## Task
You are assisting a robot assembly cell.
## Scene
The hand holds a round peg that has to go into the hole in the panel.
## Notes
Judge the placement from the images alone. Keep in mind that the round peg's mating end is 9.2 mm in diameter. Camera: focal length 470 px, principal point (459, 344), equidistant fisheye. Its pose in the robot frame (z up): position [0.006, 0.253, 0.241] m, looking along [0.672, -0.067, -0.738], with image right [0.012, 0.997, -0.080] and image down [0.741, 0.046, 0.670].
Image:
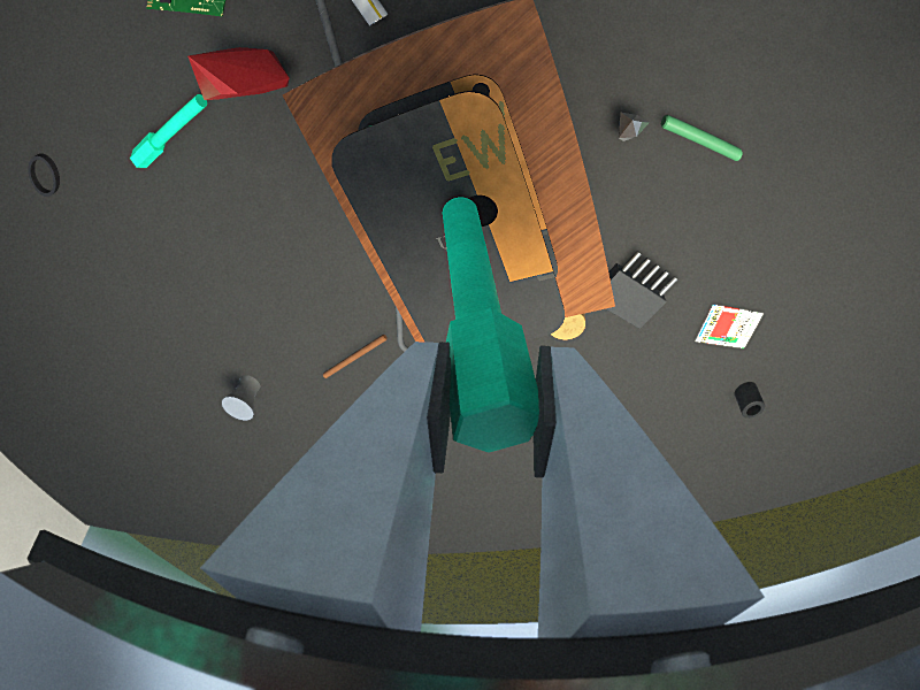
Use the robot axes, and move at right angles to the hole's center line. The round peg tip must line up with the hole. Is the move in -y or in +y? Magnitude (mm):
+y, 5.2 mm
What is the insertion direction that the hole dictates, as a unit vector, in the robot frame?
[0.00, 0.00, -1.00]
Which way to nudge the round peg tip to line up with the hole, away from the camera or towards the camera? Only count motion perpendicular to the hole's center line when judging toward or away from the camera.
towards
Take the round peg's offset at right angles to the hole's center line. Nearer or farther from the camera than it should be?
farther
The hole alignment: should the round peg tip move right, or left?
right
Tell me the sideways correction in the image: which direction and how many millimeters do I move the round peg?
Right, 5.1 mm
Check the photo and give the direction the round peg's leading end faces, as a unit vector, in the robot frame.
[-0.09, -0.17, -0.98]
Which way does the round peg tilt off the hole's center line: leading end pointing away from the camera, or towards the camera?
towards
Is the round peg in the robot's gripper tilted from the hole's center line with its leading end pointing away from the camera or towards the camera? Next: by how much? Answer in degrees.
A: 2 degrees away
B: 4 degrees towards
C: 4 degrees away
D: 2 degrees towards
B
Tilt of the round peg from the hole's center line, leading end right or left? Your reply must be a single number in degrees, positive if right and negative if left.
-11
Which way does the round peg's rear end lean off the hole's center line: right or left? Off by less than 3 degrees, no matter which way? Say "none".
right
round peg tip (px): (459, 212)
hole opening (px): (479, 211)
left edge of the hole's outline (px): (462, 208)
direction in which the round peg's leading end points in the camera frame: [-0.09, -0.73, 0.67]
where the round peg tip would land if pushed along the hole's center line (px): (460, 210)
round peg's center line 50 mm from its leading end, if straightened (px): (436, 339)
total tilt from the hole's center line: 11 degrees
